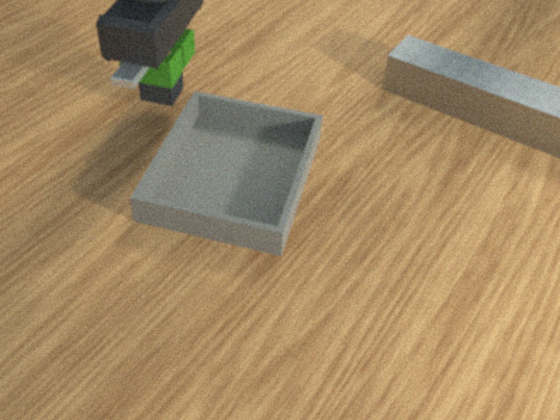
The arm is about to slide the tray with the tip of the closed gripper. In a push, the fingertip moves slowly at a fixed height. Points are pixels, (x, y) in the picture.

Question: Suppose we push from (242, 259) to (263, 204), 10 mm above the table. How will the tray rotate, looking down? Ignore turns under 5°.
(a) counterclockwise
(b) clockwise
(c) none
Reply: a
